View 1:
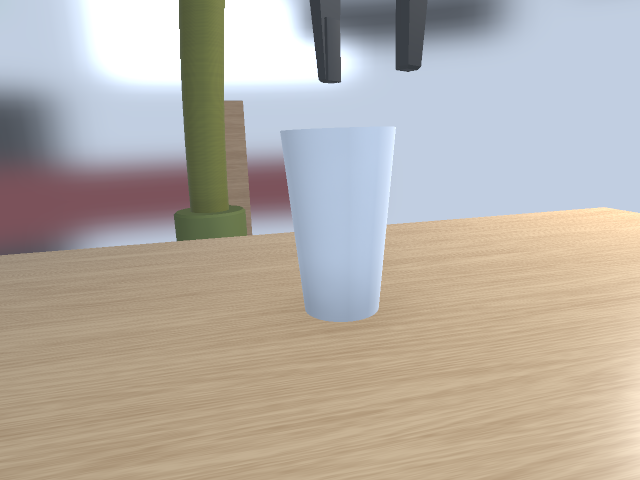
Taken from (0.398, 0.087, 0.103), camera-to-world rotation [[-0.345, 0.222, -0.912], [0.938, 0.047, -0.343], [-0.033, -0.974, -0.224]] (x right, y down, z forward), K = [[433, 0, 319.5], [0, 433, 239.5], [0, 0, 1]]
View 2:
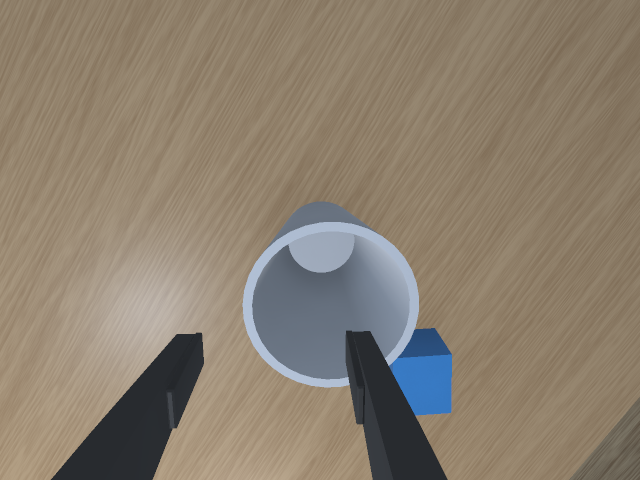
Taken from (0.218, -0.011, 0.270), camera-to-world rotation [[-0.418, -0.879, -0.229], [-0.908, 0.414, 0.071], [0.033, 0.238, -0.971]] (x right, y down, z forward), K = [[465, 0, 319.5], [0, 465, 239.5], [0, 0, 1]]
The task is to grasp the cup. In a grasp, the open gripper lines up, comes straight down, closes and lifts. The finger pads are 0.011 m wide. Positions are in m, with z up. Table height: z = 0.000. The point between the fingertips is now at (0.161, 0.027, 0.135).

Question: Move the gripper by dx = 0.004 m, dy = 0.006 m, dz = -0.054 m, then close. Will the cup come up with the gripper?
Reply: Yes.

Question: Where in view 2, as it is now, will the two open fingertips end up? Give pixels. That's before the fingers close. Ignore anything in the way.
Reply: (212, 287) and (318, 286)

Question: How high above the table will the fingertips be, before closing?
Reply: 0.081 m
